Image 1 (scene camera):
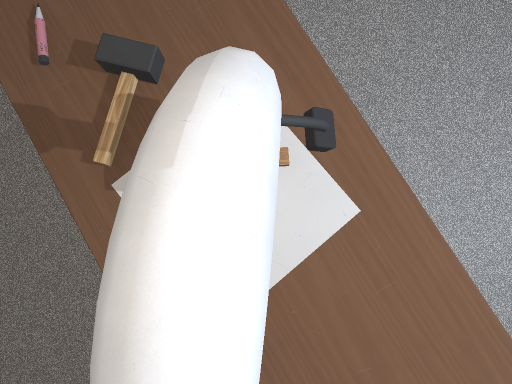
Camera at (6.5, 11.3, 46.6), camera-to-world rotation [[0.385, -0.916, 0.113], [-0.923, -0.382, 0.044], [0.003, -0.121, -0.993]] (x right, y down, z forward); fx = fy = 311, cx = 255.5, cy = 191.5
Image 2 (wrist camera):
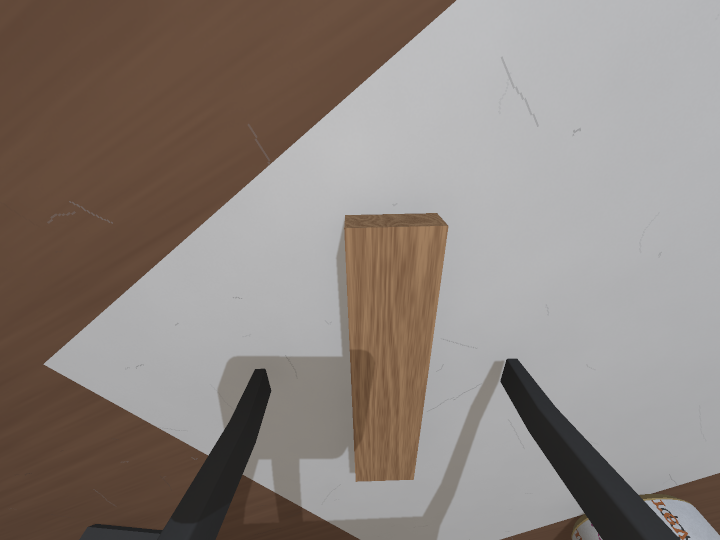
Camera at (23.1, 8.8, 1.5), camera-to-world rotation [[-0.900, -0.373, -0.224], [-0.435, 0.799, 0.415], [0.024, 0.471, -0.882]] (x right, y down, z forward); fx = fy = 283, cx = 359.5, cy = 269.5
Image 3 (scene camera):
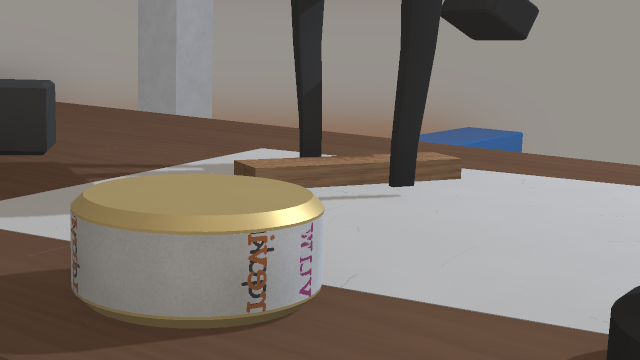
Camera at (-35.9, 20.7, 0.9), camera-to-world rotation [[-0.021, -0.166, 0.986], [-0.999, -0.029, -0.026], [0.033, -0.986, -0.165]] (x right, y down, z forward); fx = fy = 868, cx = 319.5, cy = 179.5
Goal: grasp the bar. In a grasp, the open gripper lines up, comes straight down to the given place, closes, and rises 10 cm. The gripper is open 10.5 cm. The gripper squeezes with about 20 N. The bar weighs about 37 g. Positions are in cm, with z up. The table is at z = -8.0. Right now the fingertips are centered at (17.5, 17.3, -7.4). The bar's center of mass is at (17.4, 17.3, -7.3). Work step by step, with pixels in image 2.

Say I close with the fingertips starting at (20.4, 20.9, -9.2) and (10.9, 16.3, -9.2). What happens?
Open fingertips: (301, 376) and (497, 373)
Their height above the table: -1.2 cm
Way in: a finger hits the table at (510, 381).
Answer: A finger hits the table on the way in.
